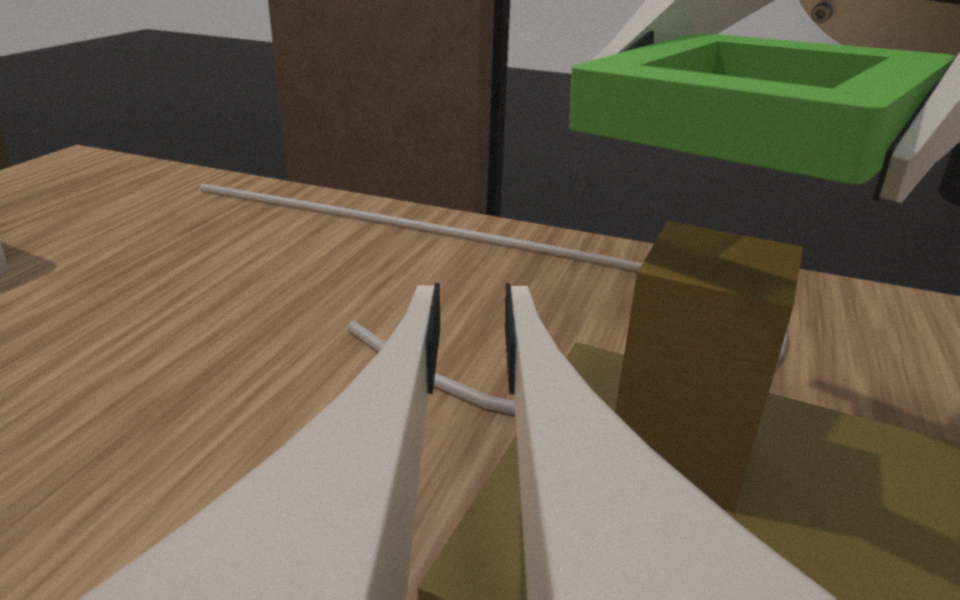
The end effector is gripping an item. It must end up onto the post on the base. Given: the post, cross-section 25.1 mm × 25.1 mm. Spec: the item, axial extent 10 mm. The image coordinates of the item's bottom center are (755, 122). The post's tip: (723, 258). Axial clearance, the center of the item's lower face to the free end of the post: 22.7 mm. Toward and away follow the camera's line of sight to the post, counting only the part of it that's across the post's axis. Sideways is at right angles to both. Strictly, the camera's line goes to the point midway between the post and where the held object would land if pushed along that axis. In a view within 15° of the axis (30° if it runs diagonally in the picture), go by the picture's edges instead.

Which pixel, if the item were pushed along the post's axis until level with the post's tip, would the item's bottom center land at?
(728, 243)

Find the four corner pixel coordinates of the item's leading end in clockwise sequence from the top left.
(563, 129), (689, 82), (940, 115), (862, 187)

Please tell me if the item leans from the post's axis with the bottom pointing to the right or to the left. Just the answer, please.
Right

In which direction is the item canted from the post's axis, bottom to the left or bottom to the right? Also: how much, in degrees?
Right, 3°

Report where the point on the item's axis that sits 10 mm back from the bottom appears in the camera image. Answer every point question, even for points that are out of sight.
(765, 61)

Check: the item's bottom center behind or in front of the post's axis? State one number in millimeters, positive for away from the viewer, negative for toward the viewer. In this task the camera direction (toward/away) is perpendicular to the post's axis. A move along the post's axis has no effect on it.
7.1

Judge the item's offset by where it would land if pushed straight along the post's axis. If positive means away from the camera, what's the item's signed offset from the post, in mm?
+7.1 mm

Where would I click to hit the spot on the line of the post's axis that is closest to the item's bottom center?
(751, 133)

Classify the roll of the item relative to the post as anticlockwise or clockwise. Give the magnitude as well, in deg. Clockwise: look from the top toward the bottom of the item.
Clockwise, 16°

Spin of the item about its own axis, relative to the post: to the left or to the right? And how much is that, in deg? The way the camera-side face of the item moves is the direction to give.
Left, 16°

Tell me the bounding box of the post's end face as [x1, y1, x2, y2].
[636, 220, 802, 306]
